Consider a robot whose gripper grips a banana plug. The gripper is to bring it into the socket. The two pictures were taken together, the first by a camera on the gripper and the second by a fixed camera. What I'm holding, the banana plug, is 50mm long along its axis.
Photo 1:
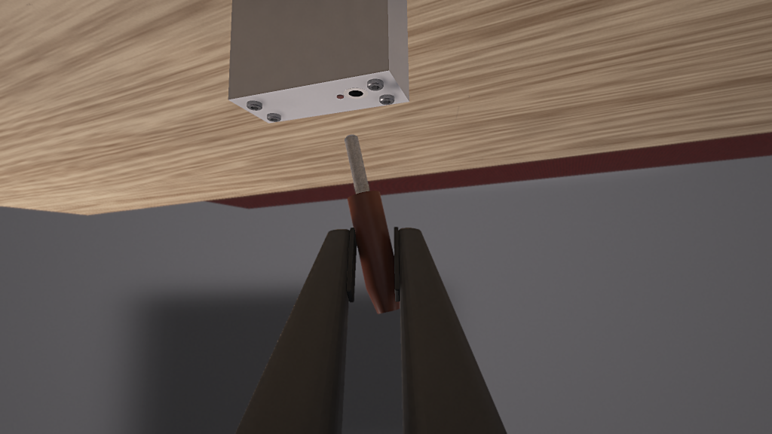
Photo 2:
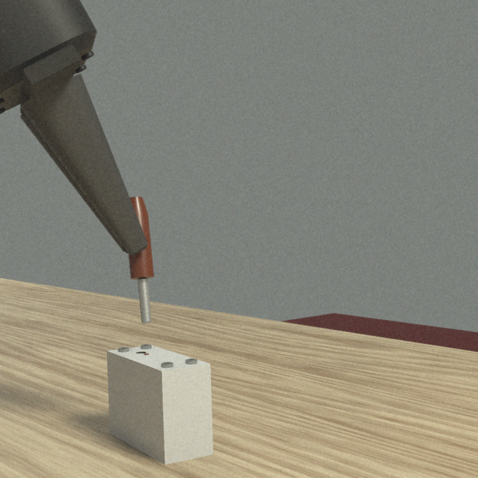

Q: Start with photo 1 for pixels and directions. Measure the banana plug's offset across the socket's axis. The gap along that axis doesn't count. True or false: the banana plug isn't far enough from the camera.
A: False
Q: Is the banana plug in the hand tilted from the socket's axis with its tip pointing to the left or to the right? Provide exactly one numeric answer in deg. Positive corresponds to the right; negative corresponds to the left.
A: -11
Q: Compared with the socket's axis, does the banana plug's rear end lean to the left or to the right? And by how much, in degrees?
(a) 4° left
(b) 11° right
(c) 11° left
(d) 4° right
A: b
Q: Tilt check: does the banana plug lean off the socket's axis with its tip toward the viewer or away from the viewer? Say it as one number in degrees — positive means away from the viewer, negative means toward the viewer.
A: 3
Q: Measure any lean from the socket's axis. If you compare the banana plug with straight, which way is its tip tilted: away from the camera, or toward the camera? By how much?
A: Away from the camera, 3 degrees
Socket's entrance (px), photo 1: (355, 93)
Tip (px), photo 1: (350, 136)
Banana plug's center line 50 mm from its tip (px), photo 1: (388, 309)
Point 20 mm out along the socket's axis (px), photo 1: (356, 161)
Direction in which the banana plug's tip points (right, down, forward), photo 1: [-0.22, -0.96, 0.16]
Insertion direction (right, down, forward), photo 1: [-0.01, -0.99, 0.13]
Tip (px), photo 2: (146, 323)
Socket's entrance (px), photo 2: (141, 352)
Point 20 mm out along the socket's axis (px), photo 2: (139, 302)
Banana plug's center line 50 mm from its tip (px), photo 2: (135, 198)
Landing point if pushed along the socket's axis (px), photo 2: (147, 353)
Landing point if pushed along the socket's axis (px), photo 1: (350, 97)
